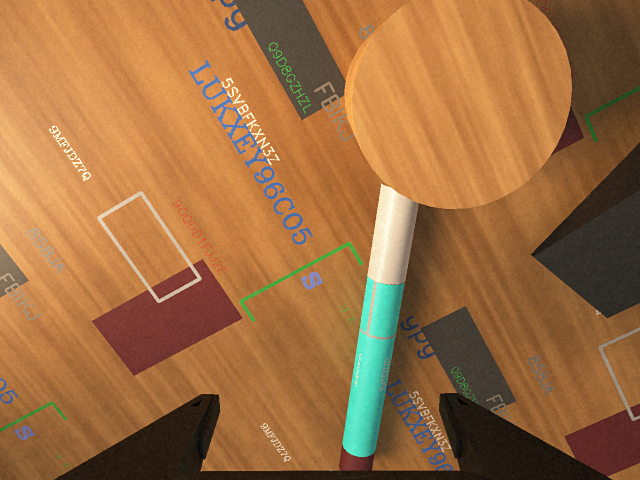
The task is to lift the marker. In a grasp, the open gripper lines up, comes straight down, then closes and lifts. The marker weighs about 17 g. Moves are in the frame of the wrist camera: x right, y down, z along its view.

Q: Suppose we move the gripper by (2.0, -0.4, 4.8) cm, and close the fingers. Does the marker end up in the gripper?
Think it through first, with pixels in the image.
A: Open fingertips: (295, 352) and (462, 351)
Their height above the table: 3.8 cm
Way in: clear.
Between the pads: nothing. They close 2.2 cm short of it.
Answer: No
